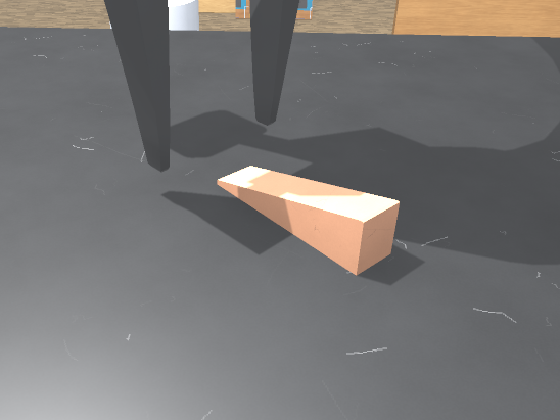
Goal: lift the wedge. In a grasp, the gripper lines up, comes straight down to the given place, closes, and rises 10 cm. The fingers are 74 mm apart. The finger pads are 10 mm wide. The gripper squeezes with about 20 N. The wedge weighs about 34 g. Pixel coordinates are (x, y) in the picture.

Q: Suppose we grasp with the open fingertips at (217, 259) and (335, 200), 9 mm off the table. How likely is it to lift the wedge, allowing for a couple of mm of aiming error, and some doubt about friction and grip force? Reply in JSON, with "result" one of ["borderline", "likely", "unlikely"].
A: {"result": "likely"}
